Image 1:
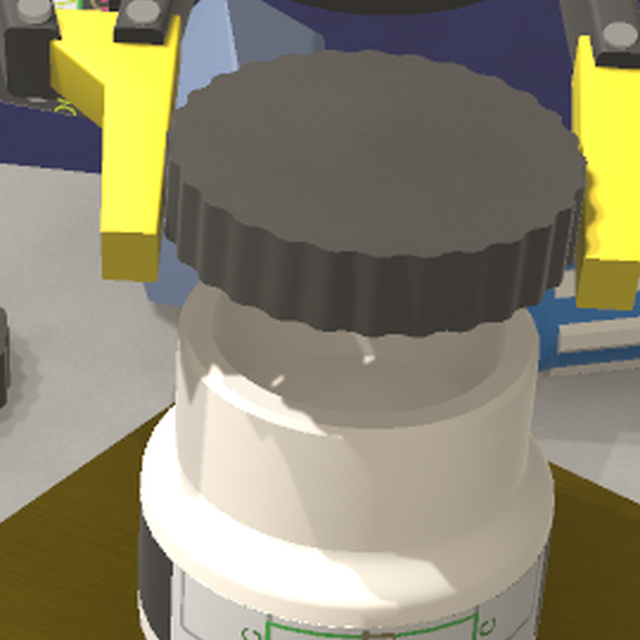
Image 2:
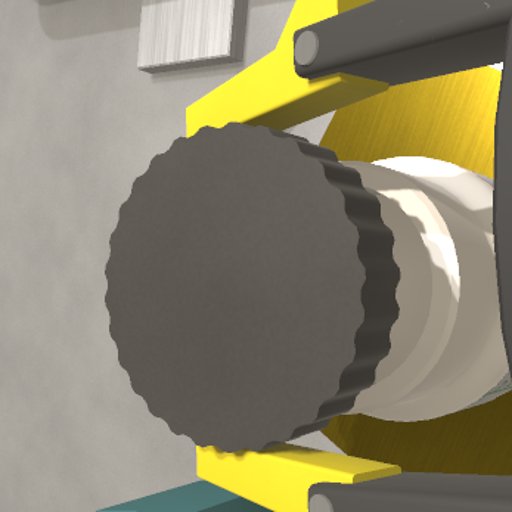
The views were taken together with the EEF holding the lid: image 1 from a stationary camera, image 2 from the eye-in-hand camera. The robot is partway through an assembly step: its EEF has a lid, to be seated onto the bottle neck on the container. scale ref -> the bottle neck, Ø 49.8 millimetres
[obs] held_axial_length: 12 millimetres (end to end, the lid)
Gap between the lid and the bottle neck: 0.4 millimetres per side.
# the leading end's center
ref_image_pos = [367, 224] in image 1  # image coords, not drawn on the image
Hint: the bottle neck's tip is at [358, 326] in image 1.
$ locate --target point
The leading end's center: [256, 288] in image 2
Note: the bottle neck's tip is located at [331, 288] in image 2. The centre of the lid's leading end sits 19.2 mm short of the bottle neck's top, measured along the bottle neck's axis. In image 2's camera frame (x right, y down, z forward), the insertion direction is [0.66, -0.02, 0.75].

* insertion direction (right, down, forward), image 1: [0.00, 0.81, 0.58]
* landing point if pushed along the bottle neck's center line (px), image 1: [358, 343]
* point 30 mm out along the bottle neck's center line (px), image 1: [372, 138]
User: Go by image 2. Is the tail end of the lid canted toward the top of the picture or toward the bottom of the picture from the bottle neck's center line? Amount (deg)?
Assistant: down, 1.4°
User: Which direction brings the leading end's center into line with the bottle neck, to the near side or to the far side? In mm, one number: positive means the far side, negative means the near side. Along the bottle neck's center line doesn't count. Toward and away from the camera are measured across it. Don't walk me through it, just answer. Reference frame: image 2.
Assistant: -4
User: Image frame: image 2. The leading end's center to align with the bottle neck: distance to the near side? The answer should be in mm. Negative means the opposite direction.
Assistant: 4
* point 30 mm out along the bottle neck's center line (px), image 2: [237, 285]
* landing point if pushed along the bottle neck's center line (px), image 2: [313, 289]
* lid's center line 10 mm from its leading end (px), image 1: [374, 158]
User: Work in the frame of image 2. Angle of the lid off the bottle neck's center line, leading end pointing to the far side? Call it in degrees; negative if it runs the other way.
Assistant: 1.3
